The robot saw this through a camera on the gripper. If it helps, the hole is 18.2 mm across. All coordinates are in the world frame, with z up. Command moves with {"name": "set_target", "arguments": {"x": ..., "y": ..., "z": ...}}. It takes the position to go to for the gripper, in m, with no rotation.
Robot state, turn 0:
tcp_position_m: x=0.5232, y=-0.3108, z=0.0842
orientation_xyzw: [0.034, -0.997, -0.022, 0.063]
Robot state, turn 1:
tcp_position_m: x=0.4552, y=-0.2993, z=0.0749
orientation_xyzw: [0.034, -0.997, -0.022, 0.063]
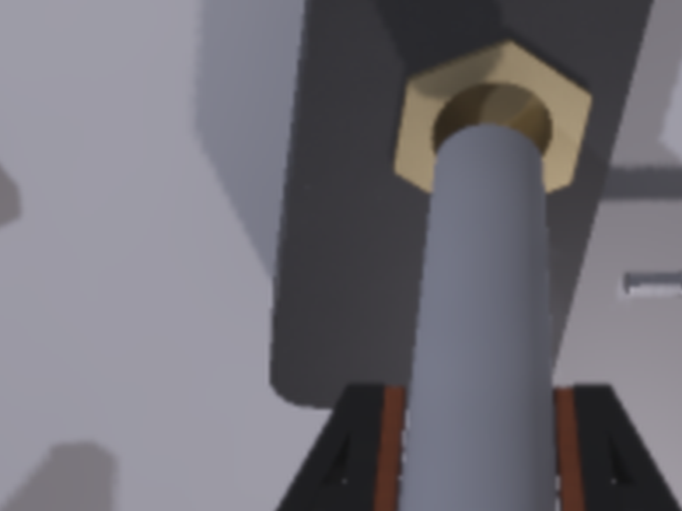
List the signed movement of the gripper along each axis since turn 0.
x=-0.0680, y=0.0115, z=-0.0093
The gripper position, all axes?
x=0.4552, y=-0.2993, z=0.0749
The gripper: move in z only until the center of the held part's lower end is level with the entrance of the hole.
{"name": "set_target", "arguments": {"x": 0.4552, "y": -0.2993, "z": 0.0659}}
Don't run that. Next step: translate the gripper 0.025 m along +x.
{"name": "set_target", "arguments": {"x": 0.4802, "y": -0.2993, "z": 0.0749}}
